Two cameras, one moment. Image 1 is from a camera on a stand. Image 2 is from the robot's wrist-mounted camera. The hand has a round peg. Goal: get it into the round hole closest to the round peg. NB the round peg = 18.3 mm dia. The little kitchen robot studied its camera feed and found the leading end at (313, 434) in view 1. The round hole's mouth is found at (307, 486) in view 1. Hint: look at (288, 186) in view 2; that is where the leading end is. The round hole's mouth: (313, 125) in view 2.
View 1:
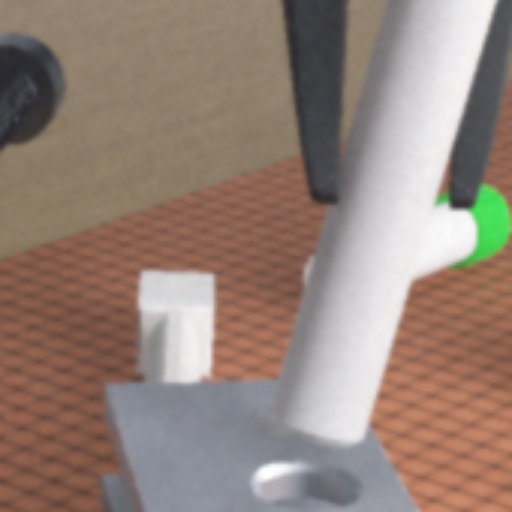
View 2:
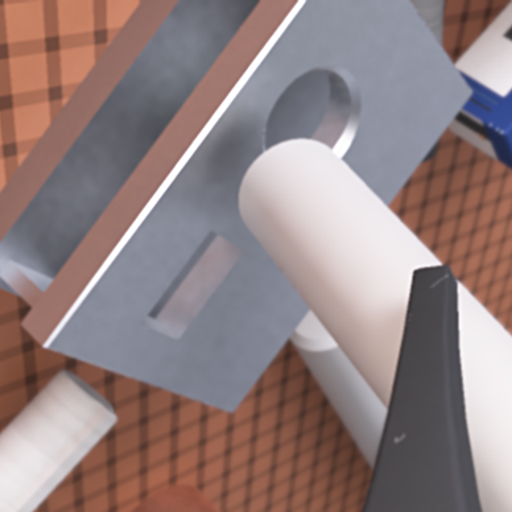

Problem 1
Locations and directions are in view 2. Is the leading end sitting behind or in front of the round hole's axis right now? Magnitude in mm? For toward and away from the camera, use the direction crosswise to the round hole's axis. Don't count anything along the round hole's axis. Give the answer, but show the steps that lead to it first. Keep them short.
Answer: View 2: leading end at (288, 186), round hole at (313, 125)
View 1: leading end at (313, 434), round hole at (307, 486)
Let g be the gap along the axis, d the offset away from view 2's camera, and s the offset downward in view 2
s ≈ 10.4 mm
In view 2 it looks 1.7 mm out along the axis: 0.77 g + 0.64 d - 0.03 s = 1.7
In view 1 it looks 0.3 mm across the axis (right is positive): -0.96 d - 0.3 s = 0.3
Solving: g = 5.6 mm, d = -3.6 mm
=> 3.6 mm in front

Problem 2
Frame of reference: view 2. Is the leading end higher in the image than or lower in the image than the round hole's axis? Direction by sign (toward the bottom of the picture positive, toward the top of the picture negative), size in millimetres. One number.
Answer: 10.4

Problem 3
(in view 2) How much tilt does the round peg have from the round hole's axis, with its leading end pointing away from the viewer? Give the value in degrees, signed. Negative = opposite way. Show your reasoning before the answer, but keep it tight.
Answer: If it were straight, the round peg would be seen about 51° from end-on
It's seen about 37° from end-on
Its back end leans 51 - 37 = 14° toward the viewer, so its leading end points away from the viewer
=> 14
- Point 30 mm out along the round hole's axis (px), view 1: (319, 333)
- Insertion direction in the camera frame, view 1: [-0.02, 0.86, 0.51]
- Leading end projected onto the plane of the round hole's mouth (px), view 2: (266, 170)
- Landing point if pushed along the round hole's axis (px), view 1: (310, 462)
